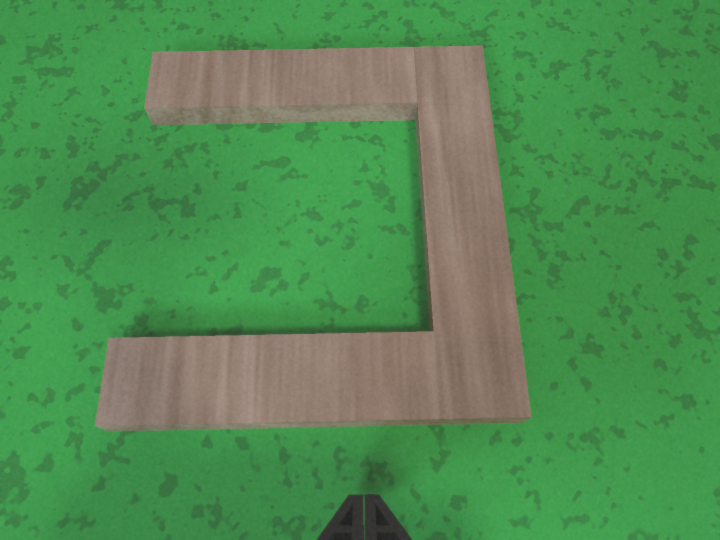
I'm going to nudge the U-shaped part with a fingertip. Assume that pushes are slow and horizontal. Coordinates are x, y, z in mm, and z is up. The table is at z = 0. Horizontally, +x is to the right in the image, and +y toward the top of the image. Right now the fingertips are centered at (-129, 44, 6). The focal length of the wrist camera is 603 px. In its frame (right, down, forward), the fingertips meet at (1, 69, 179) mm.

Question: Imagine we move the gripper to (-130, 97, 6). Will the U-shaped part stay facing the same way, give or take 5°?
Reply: Yes
